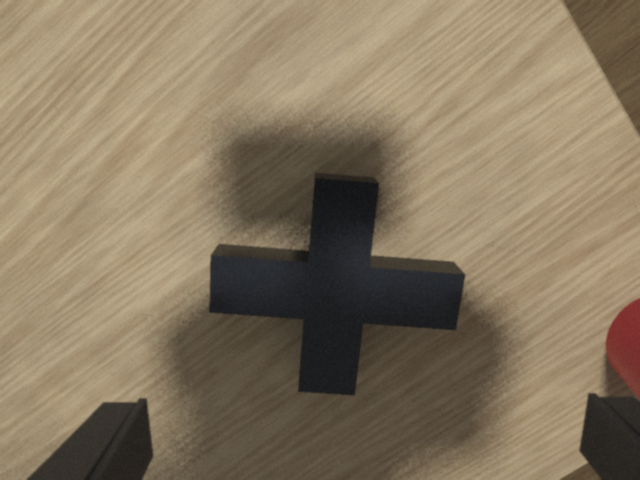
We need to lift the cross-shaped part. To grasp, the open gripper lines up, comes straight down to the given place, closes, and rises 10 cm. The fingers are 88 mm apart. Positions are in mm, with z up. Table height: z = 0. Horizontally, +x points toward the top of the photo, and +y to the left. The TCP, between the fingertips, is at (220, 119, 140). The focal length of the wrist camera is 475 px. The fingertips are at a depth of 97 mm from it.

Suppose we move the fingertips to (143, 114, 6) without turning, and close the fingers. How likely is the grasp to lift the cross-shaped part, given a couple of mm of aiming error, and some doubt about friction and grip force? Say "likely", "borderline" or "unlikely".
borderline

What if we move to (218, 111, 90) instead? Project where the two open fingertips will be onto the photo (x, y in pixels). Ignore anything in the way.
(231, 325) and (517, 323)

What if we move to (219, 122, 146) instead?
(125, 448) and (581, 442)

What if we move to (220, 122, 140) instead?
(135, 426) and (566, 421)

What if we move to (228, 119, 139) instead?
(150, 384) and (583, 379)

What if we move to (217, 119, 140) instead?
(148, 437) and (577, 432)
